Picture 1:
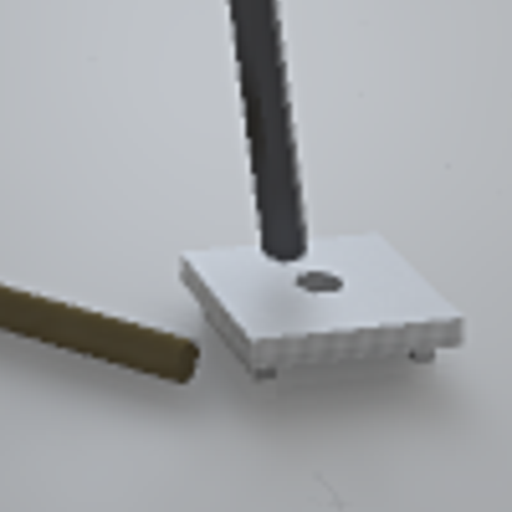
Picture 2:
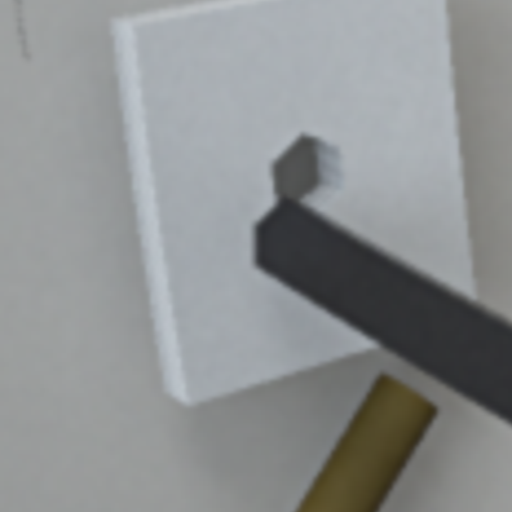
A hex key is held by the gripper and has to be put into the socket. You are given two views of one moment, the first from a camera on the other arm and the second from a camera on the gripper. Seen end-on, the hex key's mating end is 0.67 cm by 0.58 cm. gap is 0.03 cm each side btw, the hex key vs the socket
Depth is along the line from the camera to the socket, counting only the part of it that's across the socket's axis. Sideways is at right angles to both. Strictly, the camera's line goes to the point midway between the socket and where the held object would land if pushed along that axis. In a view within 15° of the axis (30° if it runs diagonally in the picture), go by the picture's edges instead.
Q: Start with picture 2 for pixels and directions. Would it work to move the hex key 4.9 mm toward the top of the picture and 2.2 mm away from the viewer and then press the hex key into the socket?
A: No. Swing the hex key's back end 6° toward the top of the picture and 11° toward the viewer, pivoting on its tip. Then make that move, and guide it straight in.
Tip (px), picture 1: (286,252)
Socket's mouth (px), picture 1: (318,282)
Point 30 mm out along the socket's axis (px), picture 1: (325,80)
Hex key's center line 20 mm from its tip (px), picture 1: (270,130)
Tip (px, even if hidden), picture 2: (281,235)
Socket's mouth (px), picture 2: (308,178)
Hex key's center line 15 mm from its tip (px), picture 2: (398,305)
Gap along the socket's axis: 2.9 mm
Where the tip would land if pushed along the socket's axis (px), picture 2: (264,228)
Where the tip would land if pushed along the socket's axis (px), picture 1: (285,270)
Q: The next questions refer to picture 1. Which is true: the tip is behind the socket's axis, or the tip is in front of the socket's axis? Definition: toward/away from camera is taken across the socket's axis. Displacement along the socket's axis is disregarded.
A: Behind
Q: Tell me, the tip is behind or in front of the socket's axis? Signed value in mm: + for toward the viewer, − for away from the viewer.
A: -3.0
